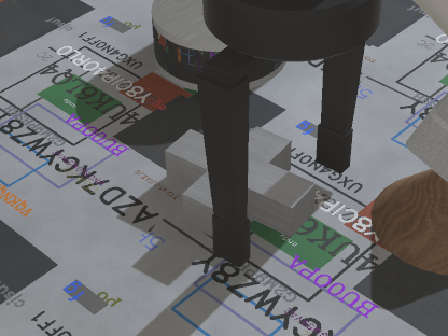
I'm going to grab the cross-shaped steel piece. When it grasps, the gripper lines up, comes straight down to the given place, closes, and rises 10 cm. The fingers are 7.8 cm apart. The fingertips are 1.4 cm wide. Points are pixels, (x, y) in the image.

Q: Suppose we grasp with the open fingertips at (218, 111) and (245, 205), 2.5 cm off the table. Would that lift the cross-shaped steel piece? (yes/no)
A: no
